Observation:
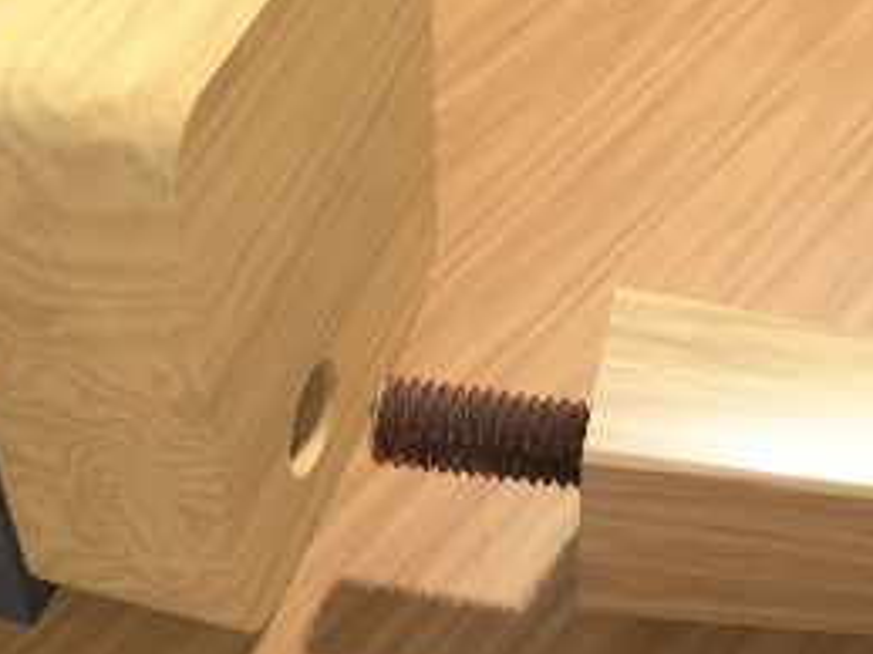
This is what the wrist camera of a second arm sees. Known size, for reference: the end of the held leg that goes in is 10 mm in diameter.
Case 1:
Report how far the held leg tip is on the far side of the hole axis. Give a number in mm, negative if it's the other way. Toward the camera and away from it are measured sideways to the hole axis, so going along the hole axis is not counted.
-3.0

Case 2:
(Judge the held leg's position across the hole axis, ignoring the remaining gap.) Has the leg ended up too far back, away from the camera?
No

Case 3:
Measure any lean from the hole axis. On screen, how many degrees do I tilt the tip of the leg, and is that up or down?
5°, up

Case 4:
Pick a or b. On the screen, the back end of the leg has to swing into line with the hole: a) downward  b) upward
a
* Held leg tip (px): x=380, y=419
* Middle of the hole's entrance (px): x=314, y=416
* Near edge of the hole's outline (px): x=298, y=413
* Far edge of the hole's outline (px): x=328, y=419
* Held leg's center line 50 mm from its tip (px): x=854, y=480
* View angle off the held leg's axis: 78°
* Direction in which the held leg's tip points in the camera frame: [-0.99, -0.11, 0.11]
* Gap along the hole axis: 8.1 mm
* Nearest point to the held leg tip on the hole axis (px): x=384, y=432
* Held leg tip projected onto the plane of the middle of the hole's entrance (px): x=309, y=402
